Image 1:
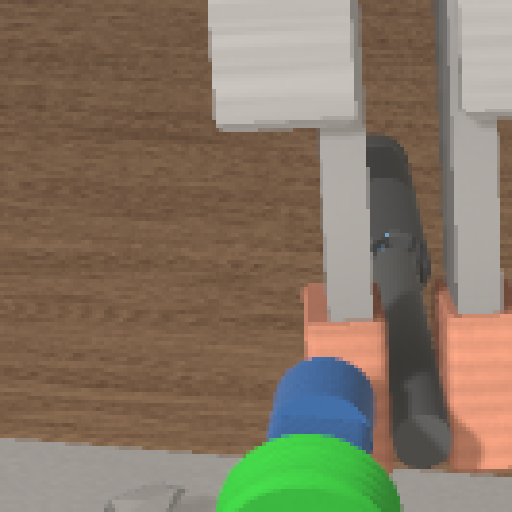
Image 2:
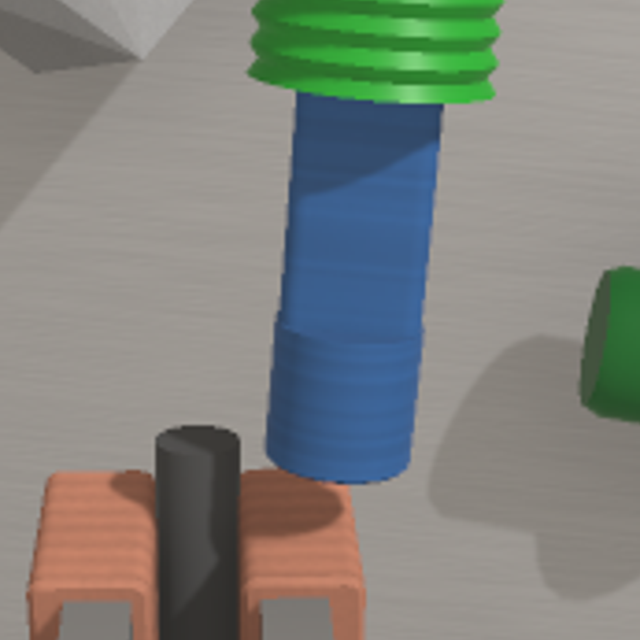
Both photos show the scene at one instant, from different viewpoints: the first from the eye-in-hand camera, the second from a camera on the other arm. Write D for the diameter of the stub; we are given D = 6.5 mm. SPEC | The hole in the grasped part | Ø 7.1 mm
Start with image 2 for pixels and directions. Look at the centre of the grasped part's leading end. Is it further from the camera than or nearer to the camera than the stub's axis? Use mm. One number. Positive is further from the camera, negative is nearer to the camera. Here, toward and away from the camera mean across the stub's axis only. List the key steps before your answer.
Image 2: leading end at (336, 458), stub at (197, 439)
Image 1: leading end at (325, 402), stub at (422, 442)
Let g be the gap along the axis, d the offset away from image 2's camera, and s the offset to the right in image 2
s ≈ 10.5 mm
In image 2 it looks -1.5 mm out along the axis: 0.94 g + 0.35 d - 0.02 s = -1.5
In image 1 it looks -5.9 mm out along the axis: 0.41 g + 0.9 d - 0.15 s = -5.9
Solving: g = 0.5 mm, d = -5.0 mm
Answer: -5.0

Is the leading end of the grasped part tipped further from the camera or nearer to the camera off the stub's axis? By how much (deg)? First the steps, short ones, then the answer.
Leading end at (336, 458)
30 mm back along its center line: (373, 54)
If it were straight, that would be at (343, 53)
The difference has a component of 0.4 px further from the camera
At about 2.08 px/mm, that's 0.4 / 2.08 = 0.2 mm
Its back end leans asin(0.2 / 30) = 0° that way
Answer: 0°

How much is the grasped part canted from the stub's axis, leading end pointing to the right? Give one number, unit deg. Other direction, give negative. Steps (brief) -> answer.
Leading end at (336, 458)
30 mm back along its center line: (373, 54)
If it were straight, that would be at (343, 53)
The difference has a component of 30.3 px to the right
At about 14.37 px/mm, that's 30.3 / 14.37 = 2.1 mm
Its back end leans asin(2.1 / 30) = 4° that way, so its leading end points to the left
Answer: -4

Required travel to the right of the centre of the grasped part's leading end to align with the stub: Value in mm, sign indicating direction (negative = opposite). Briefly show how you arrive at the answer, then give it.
Leading end at (336, 458), stub at (197, 439)
Gap along the axis ≈ 0.5 mm
Pushed straight on, it lands at (336, 464)
Its miss has a component of 139.5 px to the right
Scale that way ≈ 13.23 px/mm
Offset = 139.5 / 13.23 = 10.5 mm
Answer: -10.5
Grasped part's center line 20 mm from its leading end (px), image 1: (314, 483)
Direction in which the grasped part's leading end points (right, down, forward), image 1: [0.06, -0.42, 0.90]
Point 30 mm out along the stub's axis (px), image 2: (194, 50)
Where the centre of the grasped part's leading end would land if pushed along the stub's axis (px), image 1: (325, 400)

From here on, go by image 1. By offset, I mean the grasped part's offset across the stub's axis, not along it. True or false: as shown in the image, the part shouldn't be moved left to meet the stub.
True
